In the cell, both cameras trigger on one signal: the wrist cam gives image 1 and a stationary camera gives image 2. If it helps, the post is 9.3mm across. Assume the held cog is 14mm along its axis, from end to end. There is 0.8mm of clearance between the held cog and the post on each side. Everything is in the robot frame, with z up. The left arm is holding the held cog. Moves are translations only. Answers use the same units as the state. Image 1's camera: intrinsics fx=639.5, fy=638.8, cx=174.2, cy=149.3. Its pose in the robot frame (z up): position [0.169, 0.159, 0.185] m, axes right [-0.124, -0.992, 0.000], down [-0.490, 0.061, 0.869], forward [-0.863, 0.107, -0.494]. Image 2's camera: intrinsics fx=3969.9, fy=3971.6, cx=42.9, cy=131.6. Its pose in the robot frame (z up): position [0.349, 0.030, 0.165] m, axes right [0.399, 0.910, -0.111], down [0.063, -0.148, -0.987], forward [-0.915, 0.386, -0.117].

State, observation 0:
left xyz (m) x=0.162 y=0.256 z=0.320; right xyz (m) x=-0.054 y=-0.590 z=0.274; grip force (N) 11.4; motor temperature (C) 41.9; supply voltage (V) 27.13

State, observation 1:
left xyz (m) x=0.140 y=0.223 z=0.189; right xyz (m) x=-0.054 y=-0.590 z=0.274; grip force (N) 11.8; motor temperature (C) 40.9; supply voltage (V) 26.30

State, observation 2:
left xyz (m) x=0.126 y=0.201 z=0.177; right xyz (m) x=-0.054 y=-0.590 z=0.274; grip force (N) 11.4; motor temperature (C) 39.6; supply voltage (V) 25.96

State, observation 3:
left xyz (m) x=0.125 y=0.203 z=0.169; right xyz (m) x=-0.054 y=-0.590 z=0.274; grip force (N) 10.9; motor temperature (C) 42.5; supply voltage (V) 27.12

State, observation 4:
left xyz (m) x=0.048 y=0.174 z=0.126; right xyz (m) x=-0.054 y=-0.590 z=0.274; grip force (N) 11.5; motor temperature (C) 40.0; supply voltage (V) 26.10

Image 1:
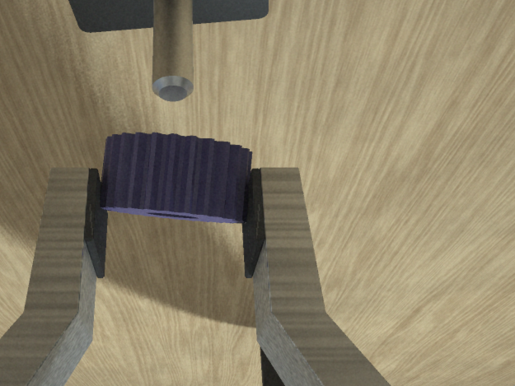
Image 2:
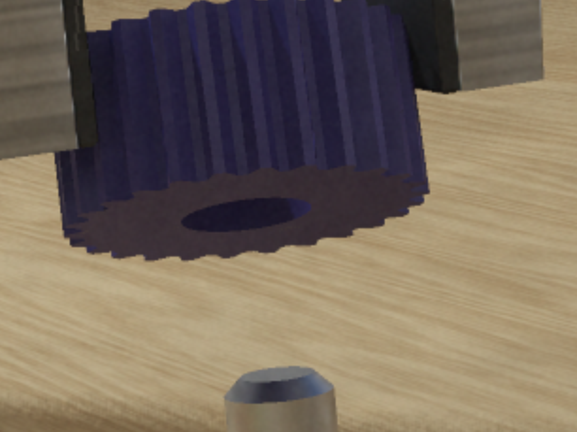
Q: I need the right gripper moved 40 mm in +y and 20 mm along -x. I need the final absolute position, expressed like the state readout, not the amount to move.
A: x=-0.074 y=-0.550 z=0.274

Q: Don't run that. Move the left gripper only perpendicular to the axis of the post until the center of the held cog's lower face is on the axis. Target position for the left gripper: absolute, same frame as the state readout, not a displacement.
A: x=0.048 y=0.175 z=0.126
